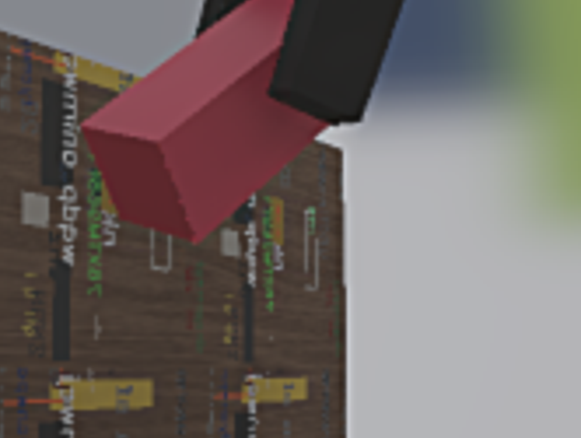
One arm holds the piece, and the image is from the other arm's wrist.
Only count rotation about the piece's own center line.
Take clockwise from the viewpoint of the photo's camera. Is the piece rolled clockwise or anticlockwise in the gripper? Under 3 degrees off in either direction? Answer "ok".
clockwise

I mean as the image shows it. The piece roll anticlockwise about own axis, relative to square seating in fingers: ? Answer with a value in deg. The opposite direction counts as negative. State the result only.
-14
